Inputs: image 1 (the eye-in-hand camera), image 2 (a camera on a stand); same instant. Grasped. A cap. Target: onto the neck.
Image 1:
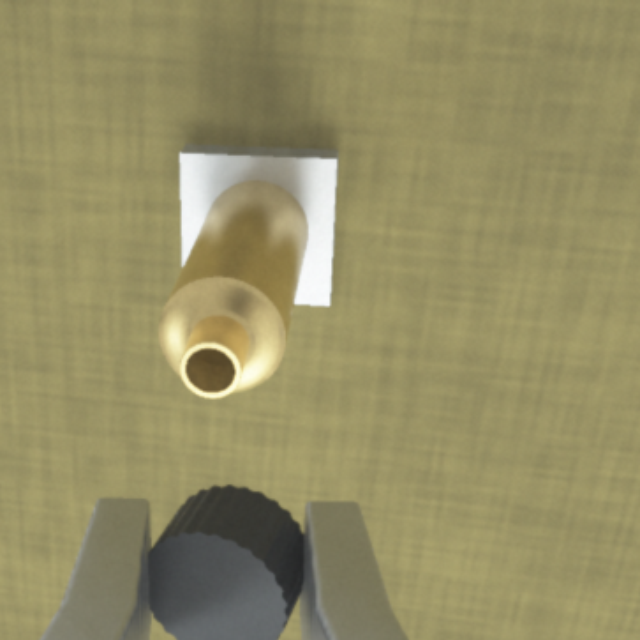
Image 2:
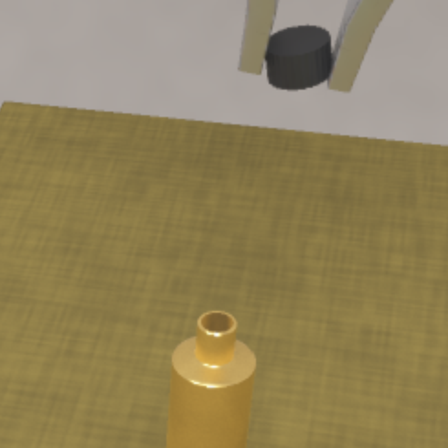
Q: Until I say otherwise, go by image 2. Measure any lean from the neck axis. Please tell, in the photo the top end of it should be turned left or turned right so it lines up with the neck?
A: right
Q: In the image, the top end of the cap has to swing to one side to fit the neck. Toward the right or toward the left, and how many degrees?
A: Toward the right, 11.2°
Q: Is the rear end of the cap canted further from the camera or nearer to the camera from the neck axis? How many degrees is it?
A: Further, 0.9°
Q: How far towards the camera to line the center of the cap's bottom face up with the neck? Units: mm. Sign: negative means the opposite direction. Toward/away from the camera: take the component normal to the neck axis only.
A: 19.0
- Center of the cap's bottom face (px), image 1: (240, 547)
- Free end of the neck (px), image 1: (210, 370)
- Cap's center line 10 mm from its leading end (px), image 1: (217, 588)
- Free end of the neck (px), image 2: (217, 322)
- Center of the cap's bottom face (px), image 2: (300, 74)
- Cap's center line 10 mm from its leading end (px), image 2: (297, 46)
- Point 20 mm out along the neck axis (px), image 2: (221, 277)
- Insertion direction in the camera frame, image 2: [0.04, 0.72, 0.69]
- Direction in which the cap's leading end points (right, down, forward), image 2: [0.23, 0.74, 0.63]
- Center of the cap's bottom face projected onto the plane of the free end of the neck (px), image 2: (273, 295)
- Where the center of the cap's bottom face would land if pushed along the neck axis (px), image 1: (295, 296)
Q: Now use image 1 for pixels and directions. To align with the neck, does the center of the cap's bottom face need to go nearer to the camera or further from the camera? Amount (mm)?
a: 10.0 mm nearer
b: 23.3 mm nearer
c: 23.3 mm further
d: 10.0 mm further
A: c
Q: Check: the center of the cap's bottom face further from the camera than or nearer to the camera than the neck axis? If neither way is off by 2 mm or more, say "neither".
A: Nearer
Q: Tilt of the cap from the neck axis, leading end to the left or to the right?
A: Right
